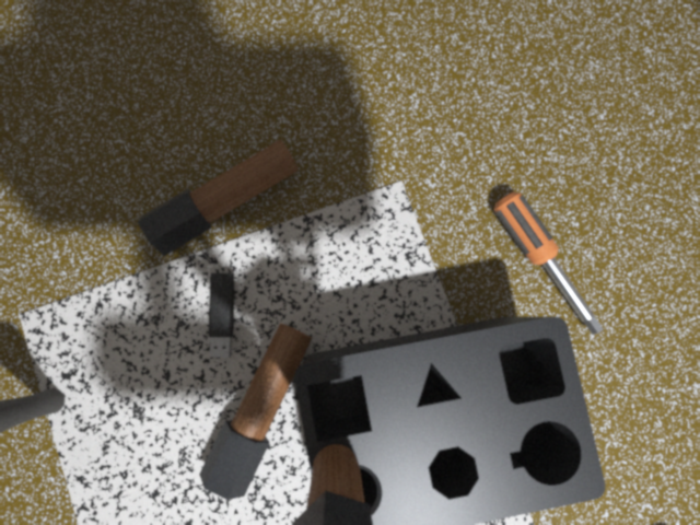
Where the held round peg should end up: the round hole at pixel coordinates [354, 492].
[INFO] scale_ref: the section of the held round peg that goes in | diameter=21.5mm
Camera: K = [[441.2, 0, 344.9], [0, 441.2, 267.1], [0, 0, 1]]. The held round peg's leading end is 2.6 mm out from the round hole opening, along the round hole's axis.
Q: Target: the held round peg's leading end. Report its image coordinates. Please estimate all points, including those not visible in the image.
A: [336, 468]

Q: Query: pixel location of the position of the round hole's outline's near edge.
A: [353, 468]

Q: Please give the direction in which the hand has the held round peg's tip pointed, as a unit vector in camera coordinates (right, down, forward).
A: [-0.02, 0.11, 0.99]

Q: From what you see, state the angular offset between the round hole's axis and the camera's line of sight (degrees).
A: 21

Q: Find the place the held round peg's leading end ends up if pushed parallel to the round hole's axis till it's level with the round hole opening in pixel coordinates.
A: [336, 466]

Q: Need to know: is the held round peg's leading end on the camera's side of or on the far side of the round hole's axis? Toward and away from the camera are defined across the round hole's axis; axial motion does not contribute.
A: camera's side

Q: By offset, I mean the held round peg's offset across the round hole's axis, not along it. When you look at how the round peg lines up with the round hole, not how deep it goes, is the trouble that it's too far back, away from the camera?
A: No

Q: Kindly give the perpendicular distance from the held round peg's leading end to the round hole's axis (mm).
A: 14.8
